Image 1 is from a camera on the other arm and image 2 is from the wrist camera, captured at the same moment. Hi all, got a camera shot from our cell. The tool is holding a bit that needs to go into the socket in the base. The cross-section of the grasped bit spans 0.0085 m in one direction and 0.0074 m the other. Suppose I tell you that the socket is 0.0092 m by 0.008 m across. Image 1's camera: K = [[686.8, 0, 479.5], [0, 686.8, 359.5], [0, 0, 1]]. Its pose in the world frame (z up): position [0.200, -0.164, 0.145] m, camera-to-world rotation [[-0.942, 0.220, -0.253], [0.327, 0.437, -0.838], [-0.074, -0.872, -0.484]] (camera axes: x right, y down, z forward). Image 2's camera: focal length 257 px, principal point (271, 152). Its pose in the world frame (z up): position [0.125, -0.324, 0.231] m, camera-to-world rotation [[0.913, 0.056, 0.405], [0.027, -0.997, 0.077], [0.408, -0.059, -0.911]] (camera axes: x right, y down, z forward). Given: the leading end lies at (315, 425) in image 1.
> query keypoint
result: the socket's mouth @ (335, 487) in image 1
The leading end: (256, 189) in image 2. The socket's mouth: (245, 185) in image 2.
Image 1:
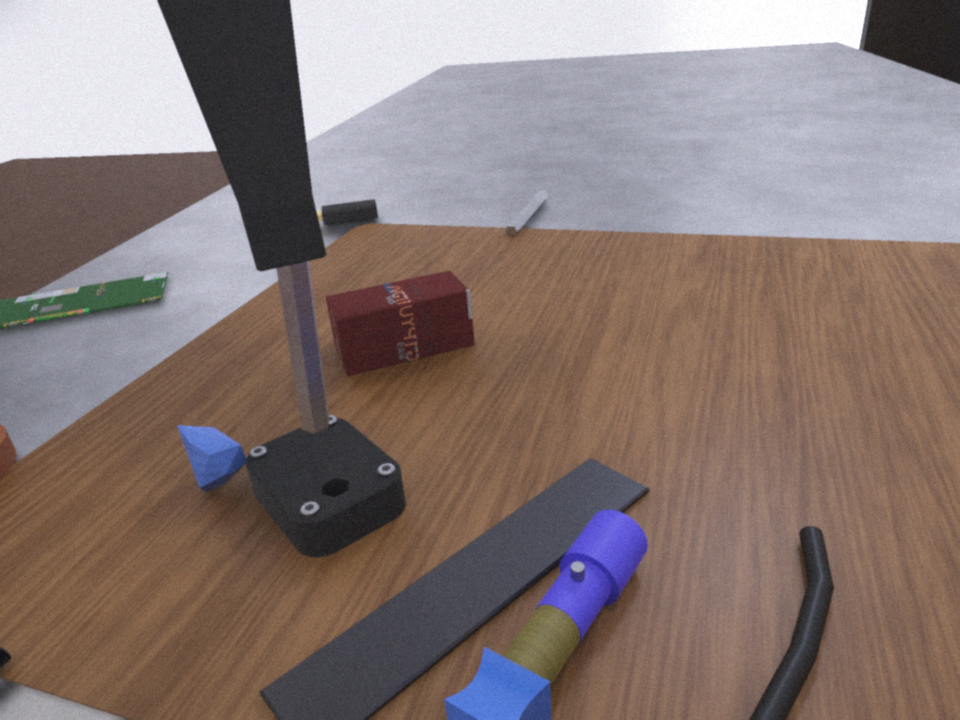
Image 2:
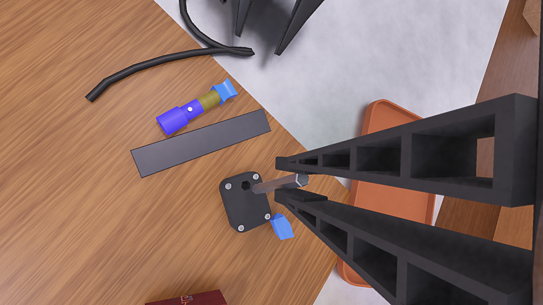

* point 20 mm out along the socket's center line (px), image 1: (323, 433)
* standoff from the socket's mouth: 22.3 mm
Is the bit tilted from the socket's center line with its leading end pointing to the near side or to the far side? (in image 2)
far side
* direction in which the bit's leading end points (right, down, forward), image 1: [-0.03, 0.82, 0.58]
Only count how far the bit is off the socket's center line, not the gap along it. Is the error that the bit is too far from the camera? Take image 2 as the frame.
Yes
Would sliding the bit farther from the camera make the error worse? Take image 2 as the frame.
Yes
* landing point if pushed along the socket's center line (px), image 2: (247, 187)
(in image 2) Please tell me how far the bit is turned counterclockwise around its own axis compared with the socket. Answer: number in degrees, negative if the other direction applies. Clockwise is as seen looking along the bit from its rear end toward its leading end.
-1
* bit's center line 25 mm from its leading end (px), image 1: (305, 353)
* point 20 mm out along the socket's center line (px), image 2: (253, 186)
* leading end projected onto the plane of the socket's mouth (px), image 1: (329, 485)
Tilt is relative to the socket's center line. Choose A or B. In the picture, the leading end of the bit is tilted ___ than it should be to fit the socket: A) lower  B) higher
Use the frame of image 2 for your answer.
A
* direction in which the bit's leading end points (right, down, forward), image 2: [-0.35, 0.20, 0.92]
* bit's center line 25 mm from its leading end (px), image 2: (266, 186)
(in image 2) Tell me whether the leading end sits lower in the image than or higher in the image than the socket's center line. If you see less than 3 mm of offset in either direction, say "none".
none
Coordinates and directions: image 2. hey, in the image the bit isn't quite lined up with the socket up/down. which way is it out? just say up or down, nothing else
down
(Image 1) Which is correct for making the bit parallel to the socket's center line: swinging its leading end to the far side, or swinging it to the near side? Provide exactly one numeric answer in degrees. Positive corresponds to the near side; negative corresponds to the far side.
8
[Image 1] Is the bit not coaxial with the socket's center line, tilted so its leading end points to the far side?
yes
